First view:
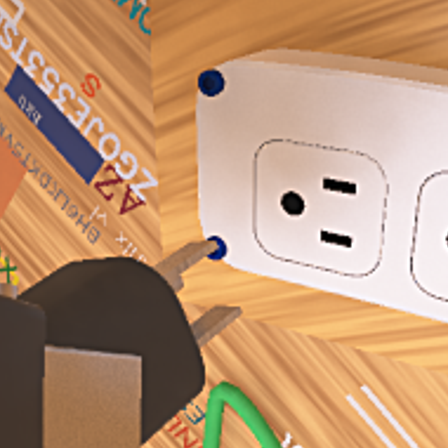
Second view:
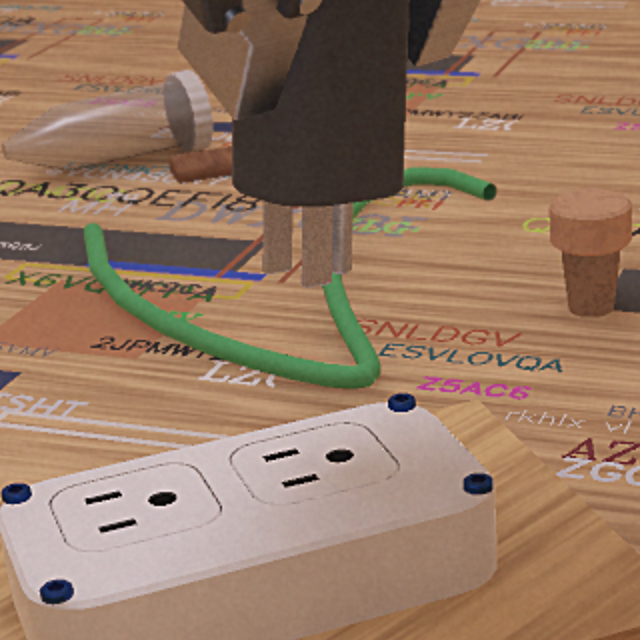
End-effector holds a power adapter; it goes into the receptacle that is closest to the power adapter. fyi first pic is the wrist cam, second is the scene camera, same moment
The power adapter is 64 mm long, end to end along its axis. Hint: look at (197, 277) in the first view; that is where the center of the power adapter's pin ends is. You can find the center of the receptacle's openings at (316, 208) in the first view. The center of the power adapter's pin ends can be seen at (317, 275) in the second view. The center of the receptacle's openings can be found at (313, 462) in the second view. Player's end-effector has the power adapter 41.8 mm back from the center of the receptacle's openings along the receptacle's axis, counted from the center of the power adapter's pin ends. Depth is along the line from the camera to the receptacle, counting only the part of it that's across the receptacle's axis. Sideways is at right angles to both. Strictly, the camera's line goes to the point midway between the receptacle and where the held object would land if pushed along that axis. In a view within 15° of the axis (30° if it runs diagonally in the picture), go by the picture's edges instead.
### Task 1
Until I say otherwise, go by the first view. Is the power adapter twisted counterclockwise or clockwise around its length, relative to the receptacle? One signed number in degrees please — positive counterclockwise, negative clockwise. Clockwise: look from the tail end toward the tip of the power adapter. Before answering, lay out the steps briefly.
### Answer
Across its tip, its midline runs from (183, 241) to (210, 311)
Matched to the receptacle, that would run from (193, 243) to (201, 309)
So it's rolled about 19° counterclockwise
Answer: 19
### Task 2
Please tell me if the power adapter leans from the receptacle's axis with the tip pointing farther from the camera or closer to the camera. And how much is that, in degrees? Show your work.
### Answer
If it were straight, the power adapter would be seen about 43° from end-on
It's seen about 52° from end-on
Its tail end leans 52 - 43 = 9° farther from the camera, so its tip points closer to the camera
Answer: 9° closer
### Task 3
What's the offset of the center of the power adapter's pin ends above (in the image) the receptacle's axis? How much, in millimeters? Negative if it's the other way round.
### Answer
3.5
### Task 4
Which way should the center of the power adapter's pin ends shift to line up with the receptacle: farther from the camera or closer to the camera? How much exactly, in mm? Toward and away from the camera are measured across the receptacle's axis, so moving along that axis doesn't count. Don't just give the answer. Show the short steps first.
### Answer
The first view: tip at (197, 277), receptacle at (316, 208)
The second view: tip at (317, 275), receptacle at (313, 462)
Let g be the gap along the axis, d the offset away from the first view's camera, and s the offset downward in the first view
s ≈ -3.5 mm
In the first view it looks 24.1 mm out along the axis: 0.52 g + 0.85 d + 0.02 s = 24.1
In the second view it looks 37.0 mm out along the axis: 0.88 g + 0.41 d + 0.23 s = 37.0
Solving: g = 41.6 mm, d = 3.0 mm
Answer: 3.0 mm closer
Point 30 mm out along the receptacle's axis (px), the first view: (250, 260)
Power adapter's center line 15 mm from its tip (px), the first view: (139, 319)
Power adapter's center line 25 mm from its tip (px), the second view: (318, 150)
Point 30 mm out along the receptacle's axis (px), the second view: (300, 332)
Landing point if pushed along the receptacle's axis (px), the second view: (333, 458)
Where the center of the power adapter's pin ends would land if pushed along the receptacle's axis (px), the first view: (299, 202)
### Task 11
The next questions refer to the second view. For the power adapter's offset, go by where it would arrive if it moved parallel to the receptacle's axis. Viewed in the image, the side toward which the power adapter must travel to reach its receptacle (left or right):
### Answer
Left
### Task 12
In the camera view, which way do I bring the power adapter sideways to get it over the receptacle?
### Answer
To the left
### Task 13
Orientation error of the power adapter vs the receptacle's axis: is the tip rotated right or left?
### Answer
Left
